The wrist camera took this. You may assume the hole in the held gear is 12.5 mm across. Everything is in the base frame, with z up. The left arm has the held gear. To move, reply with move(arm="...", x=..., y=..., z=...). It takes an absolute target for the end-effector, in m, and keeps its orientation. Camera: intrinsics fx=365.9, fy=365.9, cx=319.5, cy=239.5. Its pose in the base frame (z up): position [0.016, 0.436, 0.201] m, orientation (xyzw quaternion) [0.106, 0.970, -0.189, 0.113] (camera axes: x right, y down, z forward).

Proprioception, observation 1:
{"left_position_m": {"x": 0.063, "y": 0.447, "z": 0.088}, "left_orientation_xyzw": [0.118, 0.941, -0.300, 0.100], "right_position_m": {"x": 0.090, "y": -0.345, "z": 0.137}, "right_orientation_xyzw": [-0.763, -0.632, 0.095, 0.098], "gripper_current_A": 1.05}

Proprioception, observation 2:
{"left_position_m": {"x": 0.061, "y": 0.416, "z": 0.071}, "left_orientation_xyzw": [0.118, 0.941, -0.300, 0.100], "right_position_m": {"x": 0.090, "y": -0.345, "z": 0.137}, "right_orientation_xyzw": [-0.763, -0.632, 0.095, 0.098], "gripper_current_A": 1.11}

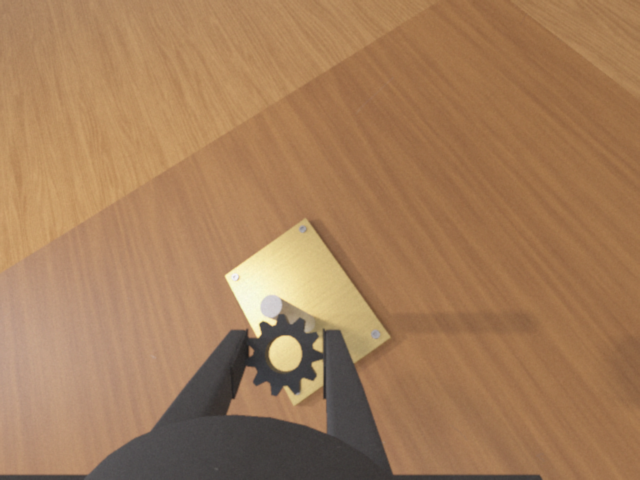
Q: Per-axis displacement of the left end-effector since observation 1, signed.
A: {"x": -0.002, "y": -0.031, "z": -0.017}
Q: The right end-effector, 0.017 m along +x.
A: move(arm="right", x=0.107, y=-0.345, z=0.137)
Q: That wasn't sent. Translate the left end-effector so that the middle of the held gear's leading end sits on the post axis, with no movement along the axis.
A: move(arm="left", x=0.069, y=0.394, z=0.071)
